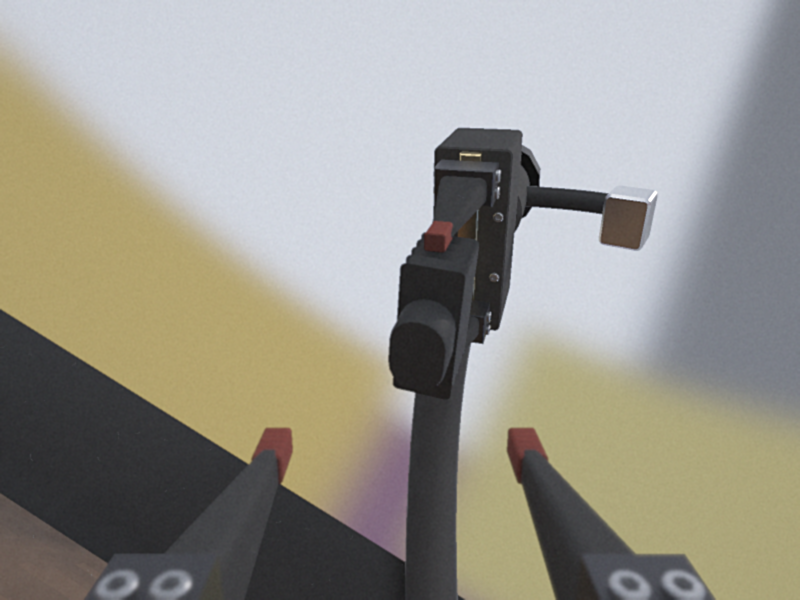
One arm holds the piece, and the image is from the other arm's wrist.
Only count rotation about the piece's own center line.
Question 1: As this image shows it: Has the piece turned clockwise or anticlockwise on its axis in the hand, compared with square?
clockwise
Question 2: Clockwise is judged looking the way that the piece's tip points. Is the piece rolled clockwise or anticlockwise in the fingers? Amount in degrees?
5 degrees anticlockwise
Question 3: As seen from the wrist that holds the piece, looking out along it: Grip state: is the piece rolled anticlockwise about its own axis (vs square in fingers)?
yes
